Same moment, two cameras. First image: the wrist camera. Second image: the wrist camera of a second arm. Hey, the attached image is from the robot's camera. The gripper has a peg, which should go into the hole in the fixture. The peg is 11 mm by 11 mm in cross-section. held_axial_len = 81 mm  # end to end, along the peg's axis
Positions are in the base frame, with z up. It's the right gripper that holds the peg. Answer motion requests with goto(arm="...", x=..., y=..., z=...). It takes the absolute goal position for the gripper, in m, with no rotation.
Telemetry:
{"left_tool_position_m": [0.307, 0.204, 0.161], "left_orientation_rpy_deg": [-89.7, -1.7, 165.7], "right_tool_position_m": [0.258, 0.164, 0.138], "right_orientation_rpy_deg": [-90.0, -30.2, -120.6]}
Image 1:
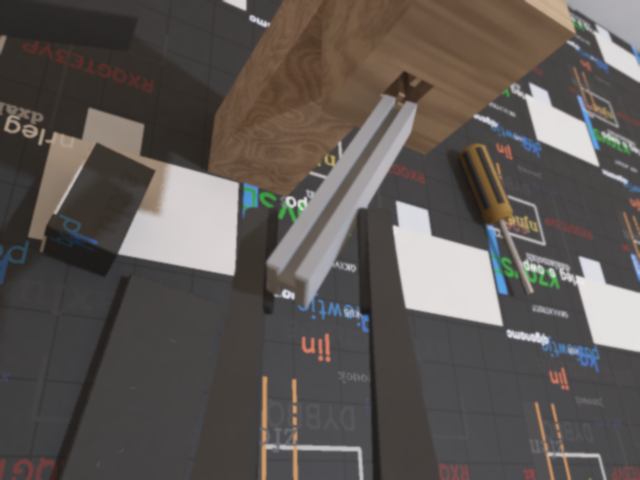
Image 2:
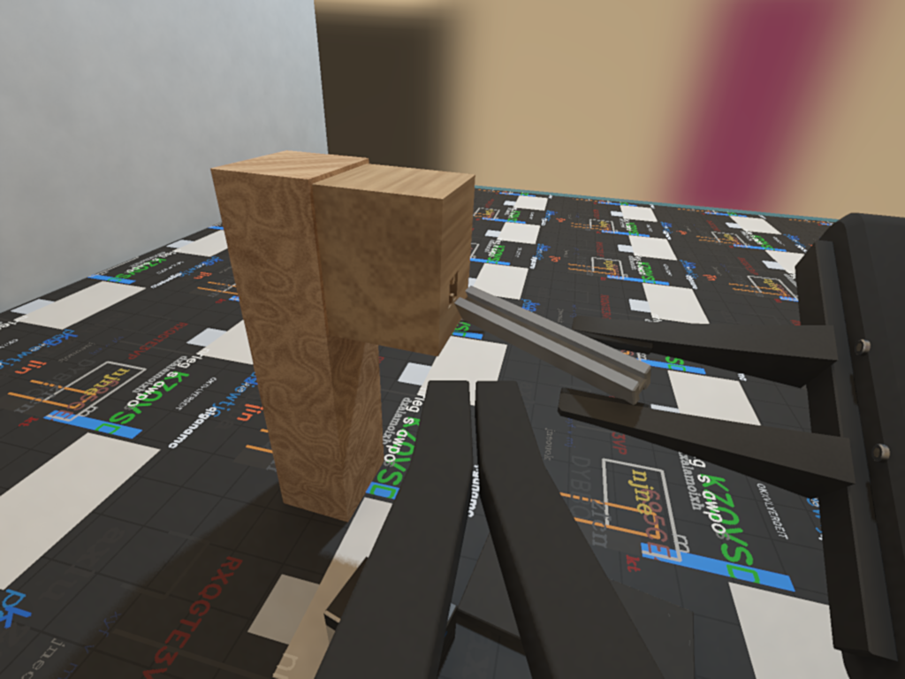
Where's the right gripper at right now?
[0.258, 0.164, 0.138]
